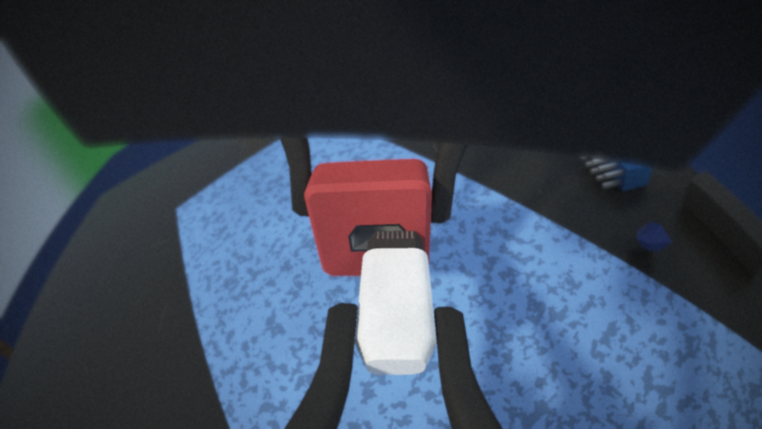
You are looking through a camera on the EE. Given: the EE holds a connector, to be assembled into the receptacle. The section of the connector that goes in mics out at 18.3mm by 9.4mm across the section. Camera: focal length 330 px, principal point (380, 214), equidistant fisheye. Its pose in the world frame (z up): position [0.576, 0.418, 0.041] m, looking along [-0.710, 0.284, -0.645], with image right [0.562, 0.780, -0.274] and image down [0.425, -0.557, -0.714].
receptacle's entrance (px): (379, 238)
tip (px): (395, 241)
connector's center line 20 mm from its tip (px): (395, 286)
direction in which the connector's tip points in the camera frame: [0.03, -0.60, 0.80]
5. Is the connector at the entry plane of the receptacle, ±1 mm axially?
yes
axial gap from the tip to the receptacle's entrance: 0.4 mm
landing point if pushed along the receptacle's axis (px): (395, 240)
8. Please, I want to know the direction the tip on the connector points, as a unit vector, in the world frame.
[-0.81, 0.58, -0.09]
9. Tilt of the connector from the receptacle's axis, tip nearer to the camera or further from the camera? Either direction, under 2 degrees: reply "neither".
neither
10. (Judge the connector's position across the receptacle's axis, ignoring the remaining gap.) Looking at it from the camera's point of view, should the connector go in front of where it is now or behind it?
front
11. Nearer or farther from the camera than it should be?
farther
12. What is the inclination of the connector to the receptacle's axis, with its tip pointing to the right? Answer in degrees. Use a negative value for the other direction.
0.0
